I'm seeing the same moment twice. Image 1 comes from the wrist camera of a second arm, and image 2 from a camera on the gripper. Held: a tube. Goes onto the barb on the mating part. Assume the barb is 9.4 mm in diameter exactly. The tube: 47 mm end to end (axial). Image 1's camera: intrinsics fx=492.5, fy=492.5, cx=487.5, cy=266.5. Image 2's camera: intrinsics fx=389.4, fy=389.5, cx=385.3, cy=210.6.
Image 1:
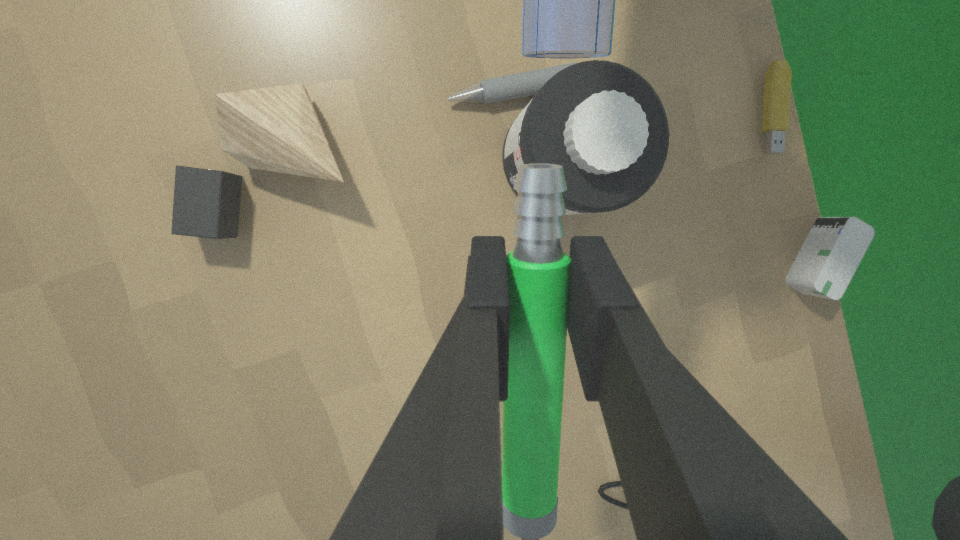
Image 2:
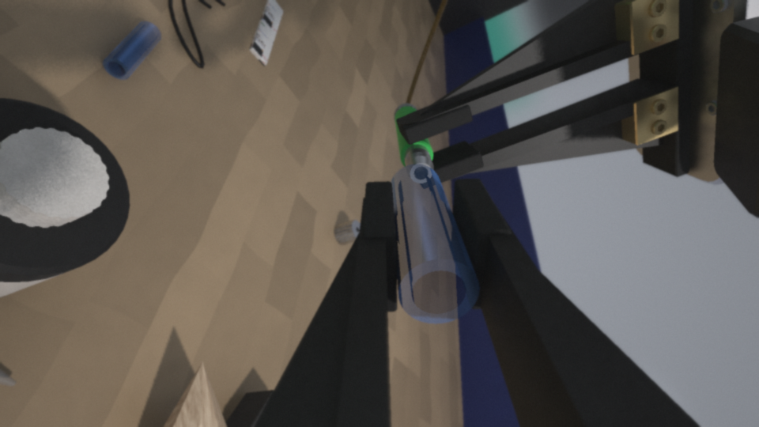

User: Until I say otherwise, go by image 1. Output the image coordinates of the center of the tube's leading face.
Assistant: (565, 55)
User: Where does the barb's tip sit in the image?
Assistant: (540, 166)
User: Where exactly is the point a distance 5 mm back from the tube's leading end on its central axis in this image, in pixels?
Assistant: (567, 22)
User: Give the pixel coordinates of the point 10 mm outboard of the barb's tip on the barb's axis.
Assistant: (543, 105)
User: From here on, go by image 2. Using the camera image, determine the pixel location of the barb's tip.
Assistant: (421, 173)
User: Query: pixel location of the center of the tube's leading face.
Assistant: (415, 187)
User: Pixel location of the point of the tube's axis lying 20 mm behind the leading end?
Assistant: (422, 220)
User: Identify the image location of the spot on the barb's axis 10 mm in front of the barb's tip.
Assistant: (424, 185)
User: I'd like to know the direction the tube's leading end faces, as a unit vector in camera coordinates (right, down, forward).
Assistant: [-0.02, -0.46, 0.89]
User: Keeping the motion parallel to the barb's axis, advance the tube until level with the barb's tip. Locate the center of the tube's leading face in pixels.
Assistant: (410, 165)
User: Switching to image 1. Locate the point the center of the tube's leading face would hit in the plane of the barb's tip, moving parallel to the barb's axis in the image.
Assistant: (560, 164)
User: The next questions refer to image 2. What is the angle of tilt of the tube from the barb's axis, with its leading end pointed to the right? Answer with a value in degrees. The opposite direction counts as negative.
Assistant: 0
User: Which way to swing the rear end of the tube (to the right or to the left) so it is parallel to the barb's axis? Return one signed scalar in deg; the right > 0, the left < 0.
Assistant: 0
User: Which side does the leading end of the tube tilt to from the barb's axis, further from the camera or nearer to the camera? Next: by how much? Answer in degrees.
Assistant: 0°
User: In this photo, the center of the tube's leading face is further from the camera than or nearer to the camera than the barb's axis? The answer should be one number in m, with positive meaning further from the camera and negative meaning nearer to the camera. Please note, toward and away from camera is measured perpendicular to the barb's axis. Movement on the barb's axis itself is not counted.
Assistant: -0.0035
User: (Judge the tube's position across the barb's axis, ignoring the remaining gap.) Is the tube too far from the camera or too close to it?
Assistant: Too close to the camera, by 3.5 mm.
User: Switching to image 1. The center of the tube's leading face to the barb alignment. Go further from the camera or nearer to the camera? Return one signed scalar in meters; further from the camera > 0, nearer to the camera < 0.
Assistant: -0.0029
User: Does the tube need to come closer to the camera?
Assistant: Yes.
